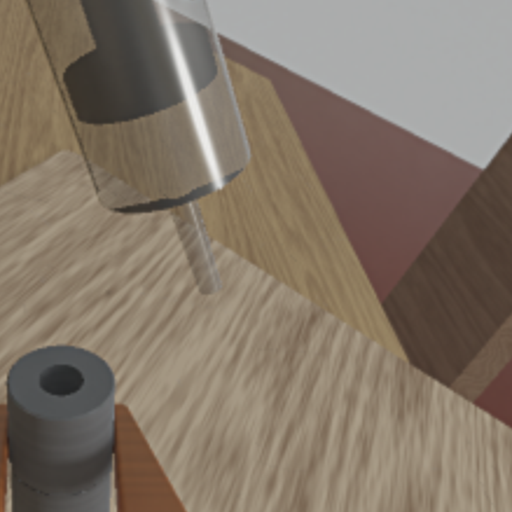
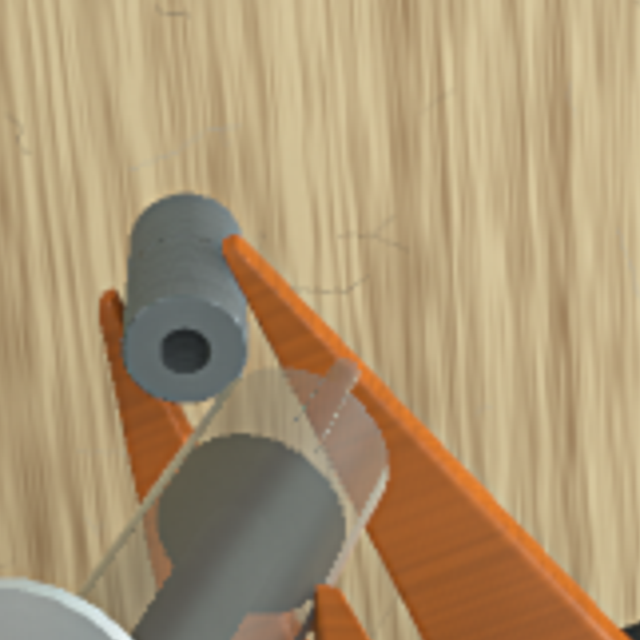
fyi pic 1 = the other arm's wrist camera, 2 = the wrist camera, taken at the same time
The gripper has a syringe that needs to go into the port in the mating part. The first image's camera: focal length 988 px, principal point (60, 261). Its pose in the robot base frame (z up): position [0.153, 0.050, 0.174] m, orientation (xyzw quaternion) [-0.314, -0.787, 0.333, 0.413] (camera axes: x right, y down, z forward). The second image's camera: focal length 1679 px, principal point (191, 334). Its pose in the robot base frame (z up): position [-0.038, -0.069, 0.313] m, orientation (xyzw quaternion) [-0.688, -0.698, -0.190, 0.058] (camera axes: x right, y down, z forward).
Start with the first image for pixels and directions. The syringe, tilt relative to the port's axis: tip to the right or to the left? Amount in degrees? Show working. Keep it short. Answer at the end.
Tip at (210, 288)
30 mm back along its center line: (155, 118)
If it were straight, that would be at (229, 121)
The difference has a component of 73.1 px to the left
At about 6.98 px/mm, that's 73.1 / 6.98 = 10.5 mm
Its rear end leans asin(10.5 / 30) = 20° that way, so its tip points to the right
So: 20 deg right
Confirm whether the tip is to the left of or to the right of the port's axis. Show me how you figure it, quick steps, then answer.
Tip at (210, 288), port at (60, 379)
Gap along the axis ≈ 21.0 mm
Pushed straight in, it lands at (199, 384)
Its miss has a component of 138.6 px to the right
Scale that way ≈ 5.81 px/mm
Offset = 138.6 / 5.81 = 23.9 mm
So: Right
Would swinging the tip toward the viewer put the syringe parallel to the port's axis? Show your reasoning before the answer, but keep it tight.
If it were straight, the syringe would be seen about 52° from end-on
It's seen about 61° from end-on
Its rear end leans 61 - 52 = 9° away from the viewer, so its tip points toward the viewer
So: No
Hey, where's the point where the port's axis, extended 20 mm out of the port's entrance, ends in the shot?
(60, 288)
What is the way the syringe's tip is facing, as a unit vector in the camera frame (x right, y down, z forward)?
[0.34, 0.84, 0.42]
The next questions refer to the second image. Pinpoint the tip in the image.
(346, 369)
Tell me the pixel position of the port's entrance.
(185, 351)
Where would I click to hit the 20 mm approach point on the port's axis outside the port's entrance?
(184, 425)
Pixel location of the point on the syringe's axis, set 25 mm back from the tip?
(285, 468)
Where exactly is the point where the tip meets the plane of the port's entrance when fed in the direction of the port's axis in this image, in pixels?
(335, 294)
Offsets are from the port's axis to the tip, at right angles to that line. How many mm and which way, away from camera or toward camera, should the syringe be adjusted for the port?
7.9 mm away from the camera.
